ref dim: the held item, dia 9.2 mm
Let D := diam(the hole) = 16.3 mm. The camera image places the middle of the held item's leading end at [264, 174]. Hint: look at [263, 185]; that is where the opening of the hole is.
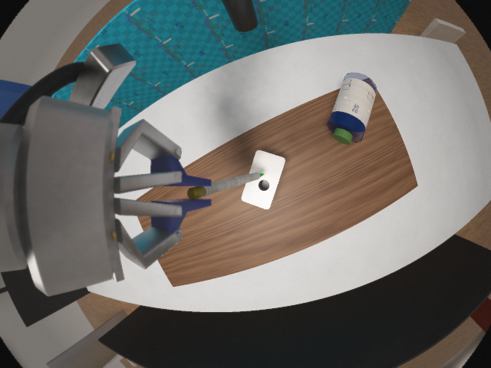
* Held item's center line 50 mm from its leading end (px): [244, 179]
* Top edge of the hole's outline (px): [263, 179]
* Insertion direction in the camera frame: [0.23, -0.08, 0.97]

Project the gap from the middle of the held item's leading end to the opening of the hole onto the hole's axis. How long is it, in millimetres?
Hard to tell when looking along the axis: probably 1 to 27 mm. A look from the side would help.
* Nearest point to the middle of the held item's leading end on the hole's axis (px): [262, 186]
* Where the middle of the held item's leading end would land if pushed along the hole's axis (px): [265, 174]

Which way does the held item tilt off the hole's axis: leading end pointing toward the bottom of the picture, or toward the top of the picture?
Up

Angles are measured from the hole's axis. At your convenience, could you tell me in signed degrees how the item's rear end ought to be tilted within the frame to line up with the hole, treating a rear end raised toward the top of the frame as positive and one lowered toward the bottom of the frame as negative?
+7°

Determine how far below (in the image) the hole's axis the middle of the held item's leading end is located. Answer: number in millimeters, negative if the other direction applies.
-16.2
